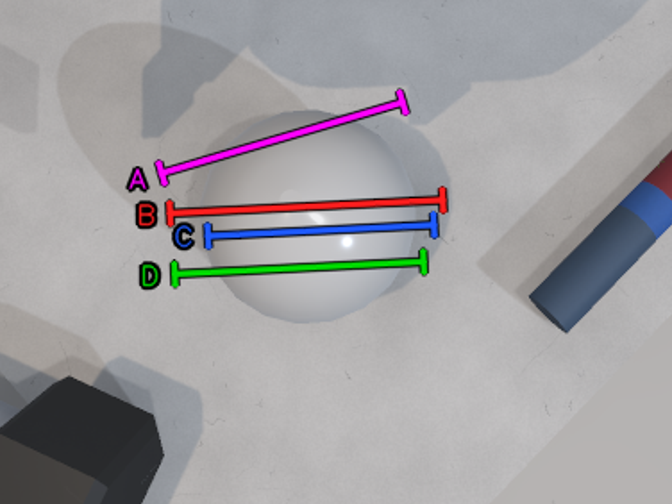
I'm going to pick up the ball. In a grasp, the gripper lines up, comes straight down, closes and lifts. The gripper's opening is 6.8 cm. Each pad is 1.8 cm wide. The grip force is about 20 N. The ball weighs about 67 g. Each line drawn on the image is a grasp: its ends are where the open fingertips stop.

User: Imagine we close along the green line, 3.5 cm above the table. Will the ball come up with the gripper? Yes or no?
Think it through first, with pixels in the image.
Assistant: Open fingertips: (174, 274) and (423, 261)
Way in: clear.
The fingers overlap it by 2.4 cm from their tips.
Width at the pads: 5.6 cm
Once gripped, the pads press on it about 20° from head-on.
Weight: about 67 g
Center of mass: (310, 215), 1.5 cm horizontally from the middle of where it's gripped
The pads can hold that.
Answer: Yes
